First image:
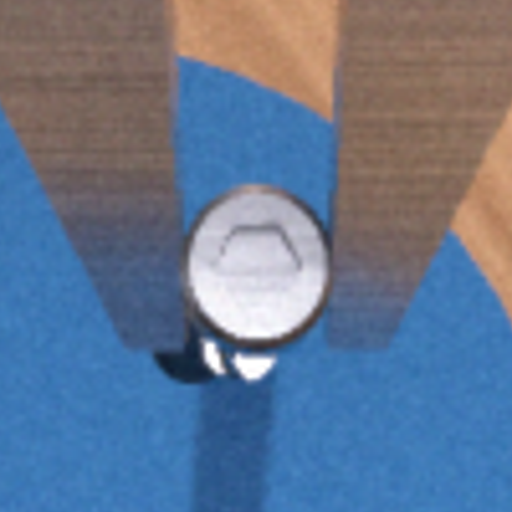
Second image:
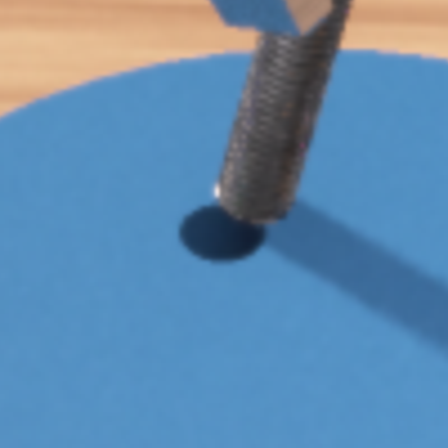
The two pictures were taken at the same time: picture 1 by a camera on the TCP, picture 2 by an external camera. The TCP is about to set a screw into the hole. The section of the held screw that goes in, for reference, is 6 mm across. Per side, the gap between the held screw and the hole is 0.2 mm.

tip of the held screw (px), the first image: (241, 339)
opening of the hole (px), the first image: (191, 341)
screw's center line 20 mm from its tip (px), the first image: (249, 302)
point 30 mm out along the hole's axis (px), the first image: (176, 180)
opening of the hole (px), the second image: (222, 232)
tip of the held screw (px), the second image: (253, 198)
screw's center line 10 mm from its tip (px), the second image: (280, 106)
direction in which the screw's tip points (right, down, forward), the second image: [-0.23, 0.63, 0.75]
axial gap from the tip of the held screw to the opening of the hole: 0.7 mm
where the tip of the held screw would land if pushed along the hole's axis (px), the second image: (253, 205)
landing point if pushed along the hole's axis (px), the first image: (241, 342)
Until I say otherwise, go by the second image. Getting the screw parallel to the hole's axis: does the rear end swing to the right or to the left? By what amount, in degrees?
11° left
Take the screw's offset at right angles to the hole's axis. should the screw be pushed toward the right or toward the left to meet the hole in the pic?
toward the left
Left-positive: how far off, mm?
-2.3 mm
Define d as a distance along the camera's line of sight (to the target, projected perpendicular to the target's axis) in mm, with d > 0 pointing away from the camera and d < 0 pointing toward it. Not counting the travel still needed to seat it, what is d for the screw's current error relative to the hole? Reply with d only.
3.1
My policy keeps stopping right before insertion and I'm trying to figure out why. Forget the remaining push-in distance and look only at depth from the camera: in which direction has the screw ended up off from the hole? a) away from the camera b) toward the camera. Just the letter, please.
a
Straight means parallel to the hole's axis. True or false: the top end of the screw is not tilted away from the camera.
True
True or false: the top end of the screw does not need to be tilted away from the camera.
False
